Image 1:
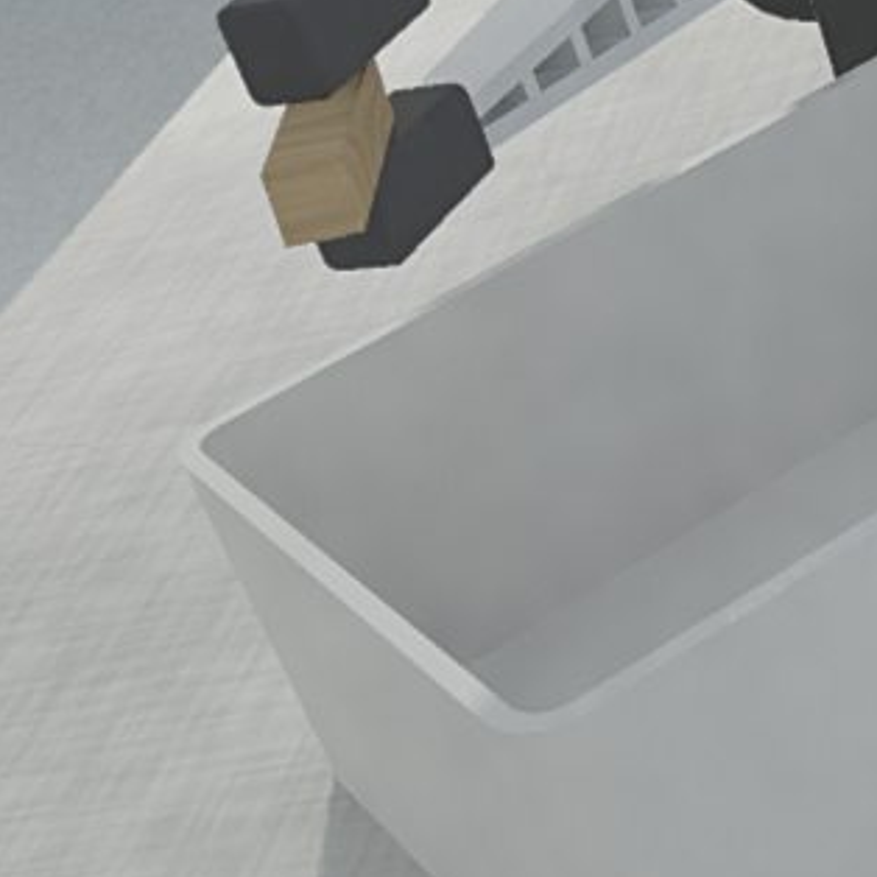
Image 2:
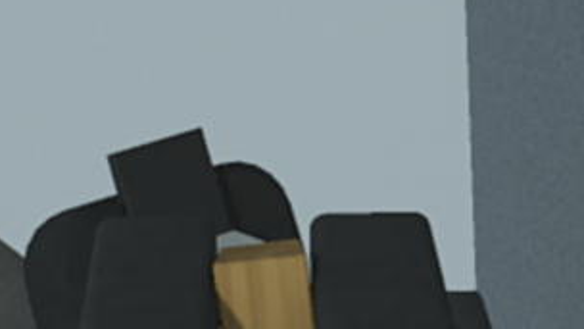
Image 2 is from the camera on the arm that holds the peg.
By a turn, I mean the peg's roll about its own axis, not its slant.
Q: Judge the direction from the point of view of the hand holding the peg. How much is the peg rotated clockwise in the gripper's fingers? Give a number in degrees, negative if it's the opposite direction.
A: -4.9
